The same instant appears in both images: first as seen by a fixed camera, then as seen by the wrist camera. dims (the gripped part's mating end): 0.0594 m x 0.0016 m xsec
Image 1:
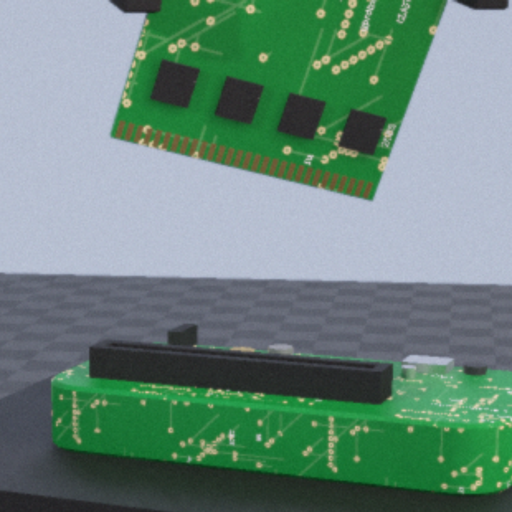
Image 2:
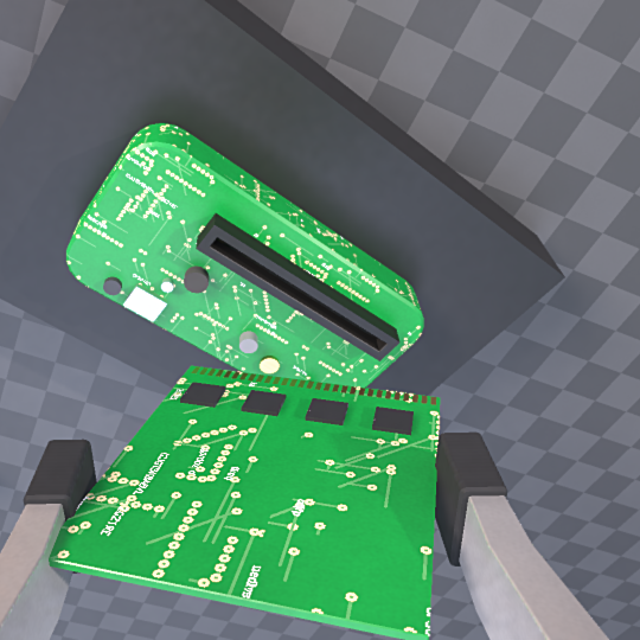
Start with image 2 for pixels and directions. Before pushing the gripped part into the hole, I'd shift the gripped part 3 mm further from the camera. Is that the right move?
No. Tilt the gripped part's back end 13° to the right and 15° further from the camera, pivoting on its leading end. Twist it 37° clockwise, as seen from its back end. Then make that move, and push it straight in.
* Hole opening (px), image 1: (237, 354)
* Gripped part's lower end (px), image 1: (244, 169)
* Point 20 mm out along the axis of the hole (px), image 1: (237, 263)
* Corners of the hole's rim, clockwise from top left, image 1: (105, 345), (112, 342), (376, 364), (371, 368)
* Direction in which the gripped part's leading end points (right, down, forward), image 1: [-0.29, 0.88, 0.38]
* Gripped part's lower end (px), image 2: (310, 383)
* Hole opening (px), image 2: (303, 298)
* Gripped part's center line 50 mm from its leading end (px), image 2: (255, 514)
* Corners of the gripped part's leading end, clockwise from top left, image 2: (194, 365), (436, 396), (435, 402), (195, 371)
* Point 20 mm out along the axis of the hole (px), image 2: (307, 340)
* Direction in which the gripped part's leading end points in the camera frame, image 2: [0.25, -0.37, 0.89]
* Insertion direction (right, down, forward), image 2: [-0.01, -0.59, 0.81]
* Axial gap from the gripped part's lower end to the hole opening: 40 mm
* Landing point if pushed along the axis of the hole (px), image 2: (301, 289)
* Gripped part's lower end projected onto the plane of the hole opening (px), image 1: (243, 357)
